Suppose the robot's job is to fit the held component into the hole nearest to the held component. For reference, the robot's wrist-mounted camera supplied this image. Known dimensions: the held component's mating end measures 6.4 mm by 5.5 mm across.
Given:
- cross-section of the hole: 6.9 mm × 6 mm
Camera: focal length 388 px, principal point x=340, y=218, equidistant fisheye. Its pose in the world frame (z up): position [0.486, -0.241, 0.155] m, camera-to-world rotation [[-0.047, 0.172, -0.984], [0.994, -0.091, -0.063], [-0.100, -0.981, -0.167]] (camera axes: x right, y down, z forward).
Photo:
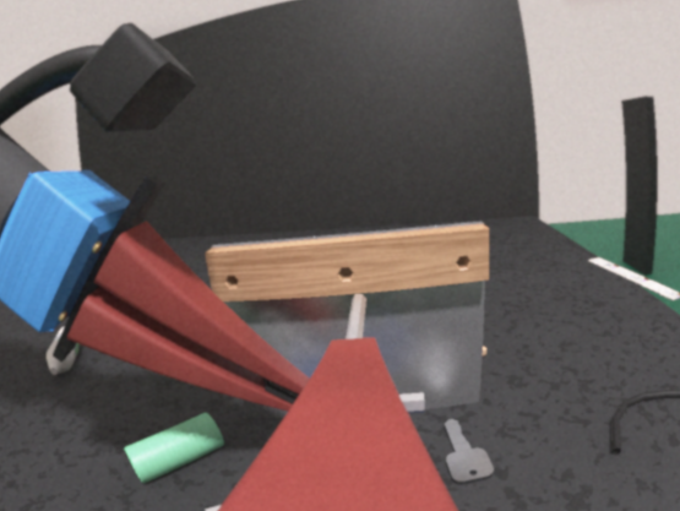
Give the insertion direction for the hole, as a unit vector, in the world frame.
[-1.00, 0.00, 0.00]
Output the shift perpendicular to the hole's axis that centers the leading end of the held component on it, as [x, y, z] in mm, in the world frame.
[0.0, -6.2, 6.8]
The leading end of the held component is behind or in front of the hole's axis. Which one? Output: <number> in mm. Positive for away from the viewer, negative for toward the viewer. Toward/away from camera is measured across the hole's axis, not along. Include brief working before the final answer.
Leading end at x=359, y=299, hole at x=345, y=274
Gap along the axis ≈ 17.4 mm
Pushed straight in, it lands at x=359, y=286
Its miss has a component of 11.1 px away from the viewer
Scale that way ≈ 1.9 px/mm
Offset = 11.1 / 1.9 = 5.8 mm
So: 5.8
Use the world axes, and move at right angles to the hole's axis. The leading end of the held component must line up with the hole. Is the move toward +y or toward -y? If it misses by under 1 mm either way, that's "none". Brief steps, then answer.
Move to the right ≈ -7.0 mm, along [0.00, 0.99, -0.14]
Move away from the viewer ≈ -5.8 mm, along [0.00, -0.14, -0.99]
y: -7.0 × 0.99 + -5.8 × -0.14 = -6.1 mm
So: -y
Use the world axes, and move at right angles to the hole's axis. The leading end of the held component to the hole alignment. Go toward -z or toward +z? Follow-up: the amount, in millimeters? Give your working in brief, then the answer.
Move to the right ≈ -7.0 mm, along [0.00, 0.99, -0.14]
Move away from the viewer ≈ -5.8 mm, along [0.00, -0.14, -0.99]
z: -7.0 × -0.14 + -5.8 × -0.99 = 6.7 mm
So: 6.7 mm +z
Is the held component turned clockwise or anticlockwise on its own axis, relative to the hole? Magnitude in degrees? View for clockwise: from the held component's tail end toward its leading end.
1 degree anticlockwise
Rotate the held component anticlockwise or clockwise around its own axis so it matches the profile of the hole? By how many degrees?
1 degree clockwise
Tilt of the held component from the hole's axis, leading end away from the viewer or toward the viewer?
toward
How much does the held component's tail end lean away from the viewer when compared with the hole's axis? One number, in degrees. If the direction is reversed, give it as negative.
8
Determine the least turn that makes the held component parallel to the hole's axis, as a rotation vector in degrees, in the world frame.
[0, -7, 4]
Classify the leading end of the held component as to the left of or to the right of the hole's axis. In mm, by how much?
7.0 mm right
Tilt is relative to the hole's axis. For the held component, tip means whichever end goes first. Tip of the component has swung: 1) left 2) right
2
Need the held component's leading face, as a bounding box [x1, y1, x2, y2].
[352, 293, 365, 304]
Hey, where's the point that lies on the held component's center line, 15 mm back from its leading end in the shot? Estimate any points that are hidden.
x=357, y=316
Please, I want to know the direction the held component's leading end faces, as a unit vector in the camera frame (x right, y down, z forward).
[0.11, -0.30, 0.95]
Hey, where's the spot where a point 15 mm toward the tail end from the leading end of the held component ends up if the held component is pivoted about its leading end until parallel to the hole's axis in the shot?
x=359, y=312
